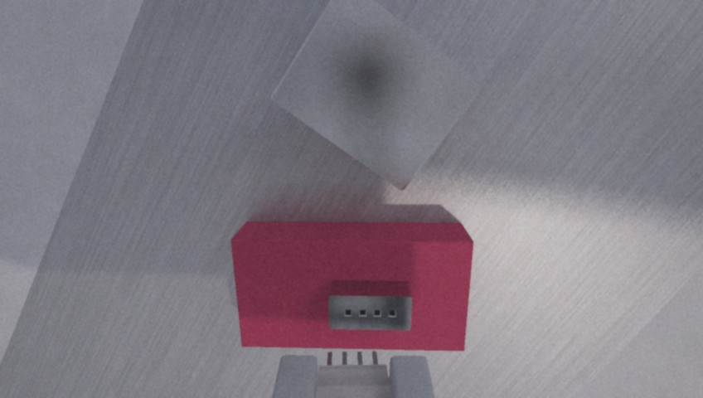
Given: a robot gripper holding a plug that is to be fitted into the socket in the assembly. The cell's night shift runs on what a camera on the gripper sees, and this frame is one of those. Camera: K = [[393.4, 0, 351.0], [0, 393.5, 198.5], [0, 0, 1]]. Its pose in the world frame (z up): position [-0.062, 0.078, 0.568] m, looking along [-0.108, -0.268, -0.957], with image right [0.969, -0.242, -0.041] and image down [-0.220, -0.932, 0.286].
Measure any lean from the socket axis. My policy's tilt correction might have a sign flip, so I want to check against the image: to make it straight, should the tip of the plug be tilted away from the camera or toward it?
The tip should be tilted toward the camera.
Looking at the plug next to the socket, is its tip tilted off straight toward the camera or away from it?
Its tip is tilted off away from the camera.
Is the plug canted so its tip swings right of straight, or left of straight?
Left
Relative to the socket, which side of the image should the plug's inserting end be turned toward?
Right
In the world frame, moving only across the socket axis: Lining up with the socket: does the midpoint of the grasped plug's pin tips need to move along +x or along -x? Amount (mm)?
+x, 8.9 mm
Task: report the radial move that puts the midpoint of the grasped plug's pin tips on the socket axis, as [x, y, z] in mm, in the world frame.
[8.9, 10.9, 0.0]
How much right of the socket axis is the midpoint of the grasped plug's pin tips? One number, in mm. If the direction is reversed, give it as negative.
-5.8
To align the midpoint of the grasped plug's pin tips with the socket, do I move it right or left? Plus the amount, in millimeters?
Right, 5.8 mm
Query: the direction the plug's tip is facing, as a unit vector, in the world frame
[-0.07, -0.04, -1.00]
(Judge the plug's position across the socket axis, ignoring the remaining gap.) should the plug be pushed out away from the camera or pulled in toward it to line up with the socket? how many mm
pulled in toward the camera, 12.9 mm
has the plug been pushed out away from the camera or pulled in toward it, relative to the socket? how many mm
pushed out away from the camera, 12.9 mm
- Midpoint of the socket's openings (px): (370, 313)
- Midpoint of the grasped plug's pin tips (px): (352, 353)
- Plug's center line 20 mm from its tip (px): (353, 394)
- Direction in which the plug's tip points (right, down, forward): [-0.02, -0.23, 0.97]
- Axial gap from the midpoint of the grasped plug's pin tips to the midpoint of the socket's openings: 5.0 mm
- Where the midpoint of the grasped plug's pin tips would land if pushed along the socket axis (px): (352, 344)
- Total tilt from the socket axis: 5°
